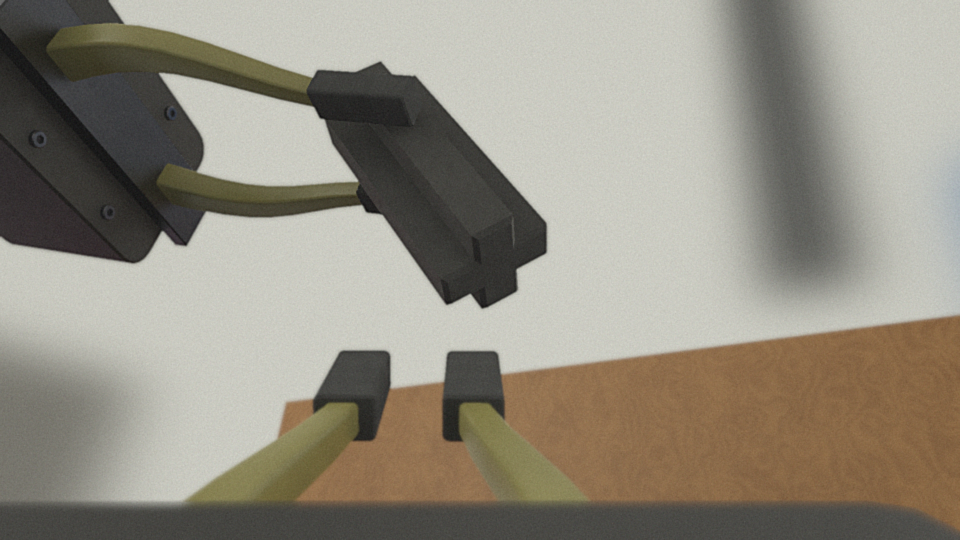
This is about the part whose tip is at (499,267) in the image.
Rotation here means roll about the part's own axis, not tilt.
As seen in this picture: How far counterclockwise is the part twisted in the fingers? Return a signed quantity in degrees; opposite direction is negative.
-6
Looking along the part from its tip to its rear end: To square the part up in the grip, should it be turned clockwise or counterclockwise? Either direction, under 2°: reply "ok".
counterclockwise
